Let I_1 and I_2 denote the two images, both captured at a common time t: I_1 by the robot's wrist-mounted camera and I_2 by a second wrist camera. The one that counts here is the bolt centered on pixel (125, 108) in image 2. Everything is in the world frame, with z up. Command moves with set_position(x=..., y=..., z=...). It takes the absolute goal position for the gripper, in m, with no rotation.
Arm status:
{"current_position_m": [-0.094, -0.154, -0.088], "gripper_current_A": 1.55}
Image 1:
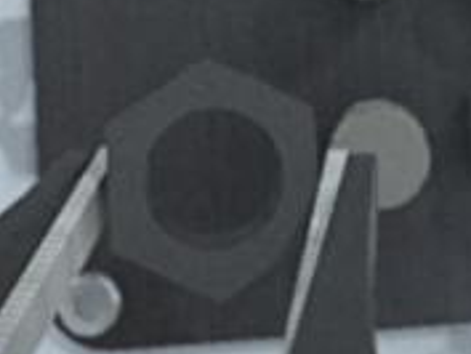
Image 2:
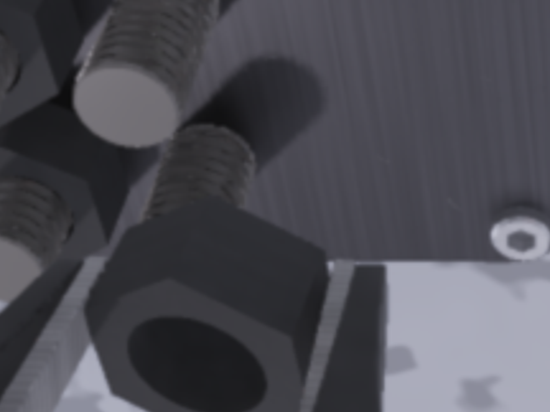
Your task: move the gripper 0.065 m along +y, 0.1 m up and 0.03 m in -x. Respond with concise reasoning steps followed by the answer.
Now at [-0.094, -0.154, -0.088]
Move by [-0.030, 0.065, 0.100]
x: -0.094 - 0.030 = -0.124
y: -0.154 + 0.065 = -0.089
z: -0.088 + 0.100 = 0.012
=> set_position(x=-0.124, y=-0.089, z=0.012)

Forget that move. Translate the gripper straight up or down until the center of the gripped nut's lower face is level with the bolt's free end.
set_position(x=-0.094, y=-0.154, z=-0.106)
